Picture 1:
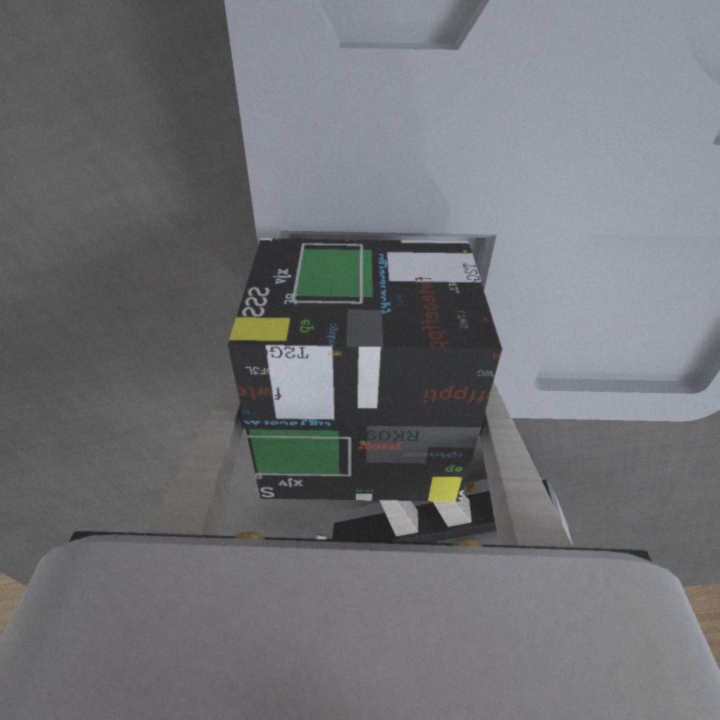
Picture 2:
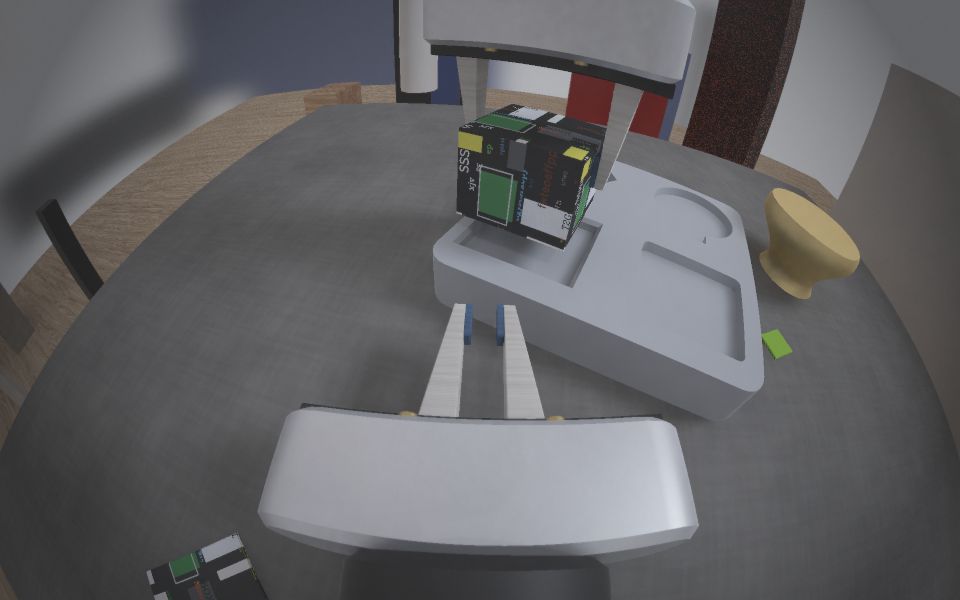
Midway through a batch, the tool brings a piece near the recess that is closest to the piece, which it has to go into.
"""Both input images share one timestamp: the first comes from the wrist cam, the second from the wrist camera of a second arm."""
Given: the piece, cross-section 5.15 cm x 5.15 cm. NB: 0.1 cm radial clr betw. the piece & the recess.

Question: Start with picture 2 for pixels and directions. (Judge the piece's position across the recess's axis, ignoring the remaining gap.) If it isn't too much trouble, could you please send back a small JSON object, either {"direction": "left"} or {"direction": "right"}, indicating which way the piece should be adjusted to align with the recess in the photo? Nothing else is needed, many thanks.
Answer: {"direction": "right"}
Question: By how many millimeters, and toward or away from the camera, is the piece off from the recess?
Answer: 7.3 mm away from the camera.
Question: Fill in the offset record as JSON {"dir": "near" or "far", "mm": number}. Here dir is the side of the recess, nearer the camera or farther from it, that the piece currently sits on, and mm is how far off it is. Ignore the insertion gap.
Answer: {"dir": "far", "mm": 7.3}
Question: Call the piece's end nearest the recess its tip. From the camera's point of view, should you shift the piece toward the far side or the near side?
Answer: The near side
